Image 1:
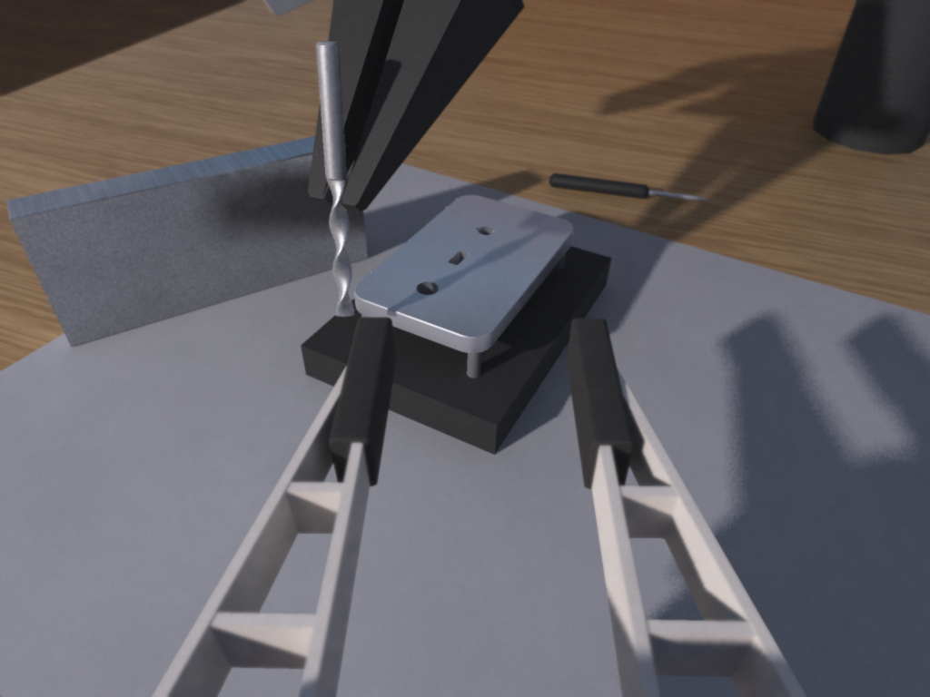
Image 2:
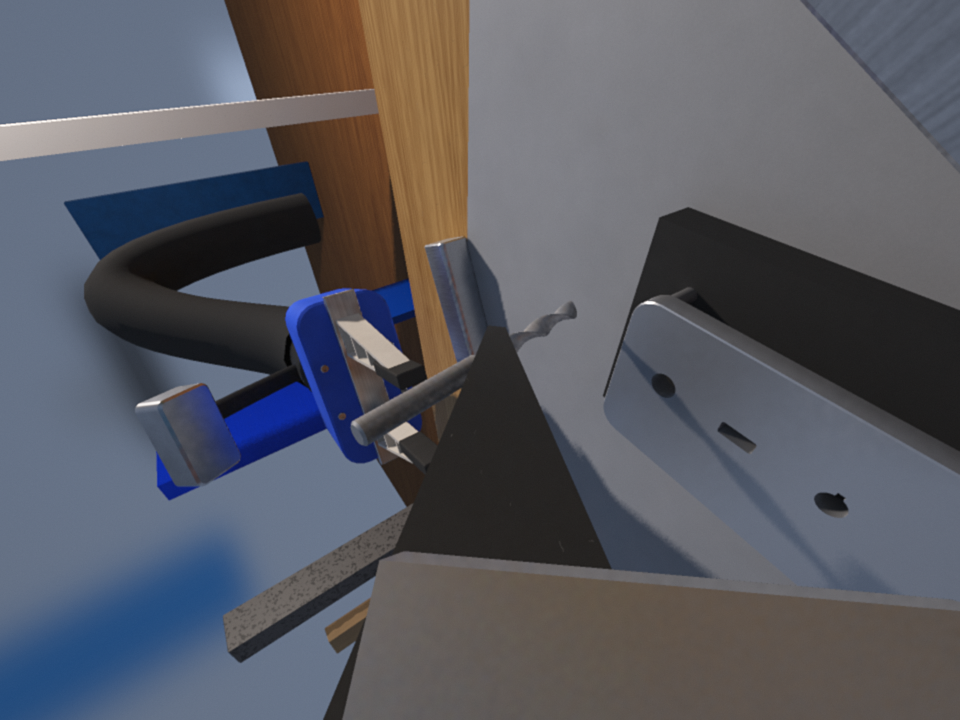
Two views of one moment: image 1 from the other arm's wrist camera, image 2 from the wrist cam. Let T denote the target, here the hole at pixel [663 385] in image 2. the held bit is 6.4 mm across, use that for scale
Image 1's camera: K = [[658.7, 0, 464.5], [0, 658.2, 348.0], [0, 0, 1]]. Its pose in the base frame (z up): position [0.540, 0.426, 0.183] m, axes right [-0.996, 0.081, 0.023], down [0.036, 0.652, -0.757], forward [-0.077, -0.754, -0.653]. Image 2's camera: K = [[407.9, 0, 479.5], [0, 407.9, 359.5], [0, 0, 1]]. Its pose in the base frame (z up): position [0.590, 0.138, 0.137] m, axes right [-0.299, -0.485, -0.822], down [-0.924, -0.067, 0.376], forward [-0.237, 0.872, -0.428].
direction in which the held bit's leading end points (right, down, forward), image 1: [-0.03, 0.87, 0.49]
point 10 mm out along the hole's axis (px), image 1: (427, 266)
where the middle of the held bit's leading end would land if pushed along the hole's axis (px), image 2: (587, 302)
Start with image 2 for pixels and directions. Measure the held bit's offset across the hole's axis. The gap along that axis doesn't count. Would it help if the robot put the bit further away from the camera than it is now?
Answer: No
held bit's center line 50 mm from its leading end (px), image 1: (335, 166)
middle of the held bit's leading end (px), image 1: (345, 314)
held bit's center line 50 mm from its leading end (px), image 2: (468, 370)
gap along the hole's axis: 7.2 mm
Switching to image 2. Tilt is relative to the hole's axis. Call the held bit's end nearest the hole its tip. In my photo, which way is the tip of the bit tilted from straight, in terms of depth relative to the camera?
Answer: Away from the camera
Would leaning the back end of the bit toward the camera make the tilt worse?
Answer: Yes
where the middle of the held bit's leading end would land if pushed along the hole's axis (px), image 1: (347, 330)
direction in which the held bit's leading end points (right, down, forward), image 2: [0.70, -0.40, 0.59]
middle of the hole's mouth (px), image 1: (427, 288)
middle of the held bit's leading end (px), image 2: (572, 309)
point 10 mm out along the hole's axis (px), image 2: (642, 398)
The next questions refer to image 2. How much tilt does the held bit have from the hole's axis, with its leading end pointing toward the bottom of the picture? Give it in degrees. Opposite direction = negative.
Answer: -6
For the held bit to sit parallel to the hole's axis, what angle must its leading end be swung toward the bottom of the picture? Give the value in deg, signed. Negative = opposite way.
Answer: +6
